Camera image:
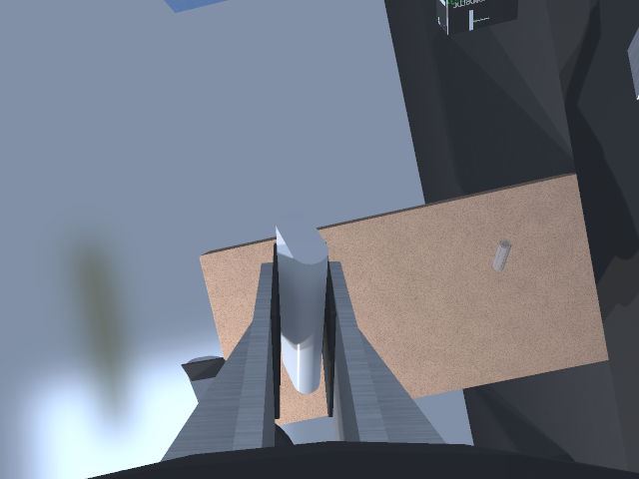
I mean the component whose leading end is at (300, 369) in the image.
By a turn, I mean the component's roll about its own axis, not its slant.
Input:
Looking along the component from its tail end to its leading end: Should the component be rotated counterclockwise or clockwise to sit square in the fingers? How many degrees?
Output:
Clockwise, 22°
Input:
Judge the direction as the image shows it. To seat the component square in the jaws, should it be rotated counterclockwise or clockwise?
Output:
Clockwise
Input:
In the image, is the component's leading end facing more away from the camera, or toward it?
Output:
Away
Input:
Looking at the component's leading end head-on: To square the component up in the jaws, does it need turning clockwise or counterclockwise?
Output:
Counterclockwise
